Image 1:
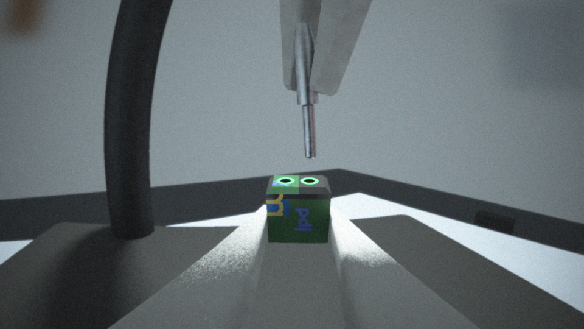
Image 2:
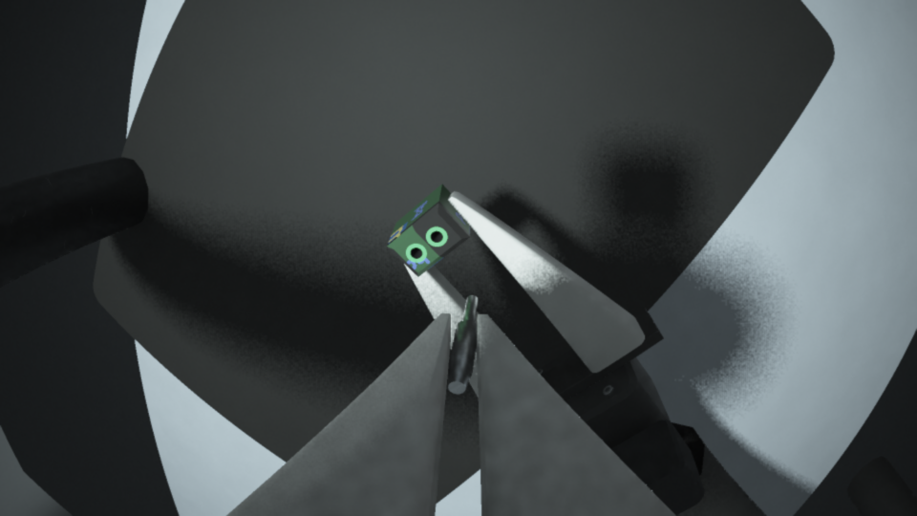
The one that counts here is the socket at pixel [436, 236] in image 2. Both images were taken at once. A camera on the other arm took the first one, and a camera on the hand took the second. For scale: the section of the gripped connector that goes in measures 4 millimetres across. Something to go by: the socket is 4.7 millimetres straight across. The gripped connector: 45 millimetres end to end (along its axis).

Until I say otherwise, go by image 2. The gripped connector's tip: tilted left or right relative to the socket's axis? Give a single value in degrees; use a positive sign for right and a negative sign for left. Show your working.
Tip at (472, 299)
30 mm back along its center line: (463, 352)
If it were straight, that would be at (473, 354)
The difference has a component of 10.3 px left
At about 3.47 px/mm, that's 10.3 / 3.47 = 3.0 mm
Its tail end leans asin(3.0 / 30) = 6° that way, so its tip points right
So: +6
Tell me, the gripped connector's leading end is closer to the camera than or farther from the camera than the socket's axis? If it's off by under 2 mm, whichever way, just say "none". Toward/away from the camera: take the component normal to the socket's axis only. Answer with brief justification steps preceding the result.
Image 2: tip at (472, 299), socket at (436, 236)
Image 1: tip at (310, 157), socket at (309, 180)
Let g be the gap along the axis, d the offset away from image 2's camera, and s the offset to the right in image 2
s ≈ 14.0 mm
In image 2 it looks 19.4 mm out along the axis: 0.41 g + 0.91 d - 0.1 s = 19.4
In image 1 it looks 7.8 mm out along the axis: 0.93 g - 0.28 d - 0.25 s = 7.8
Solving: g = 16.8 mm, d = 15.3 mm
So: farther
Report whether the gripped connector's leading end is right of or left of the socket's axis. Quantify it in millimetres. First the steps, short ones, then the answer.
Tip at (472, 299), socket at (436, 236)
Gap along the axis ≈ 16.9 mm
Pushed straight in, it lands at (472, 275)
Its miss has a component of 37.6 px right
Scale that way ≈ 2.68 px/mm
Offset = 37.6 / 2.68 = 14.0 mm
So: right, 14.0 mm
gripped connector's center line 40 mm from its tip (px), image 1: (303, 37)
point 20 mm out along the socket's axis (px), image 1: (310, 135)
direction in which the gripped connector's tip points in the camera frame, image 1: [0.06, 0.97, 0.25]
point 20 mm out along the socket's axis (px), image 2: (432, 261)
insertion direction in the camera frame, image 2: [0.02, -0.45, 0.89]
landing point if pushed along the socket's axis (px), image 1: (309, 202)
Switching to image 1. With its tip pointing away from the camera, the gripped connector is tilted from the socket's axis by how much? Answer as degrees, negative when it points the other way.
-4
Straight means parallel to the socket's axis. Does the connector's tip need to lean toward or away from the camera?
It needs to lean away from the camera.
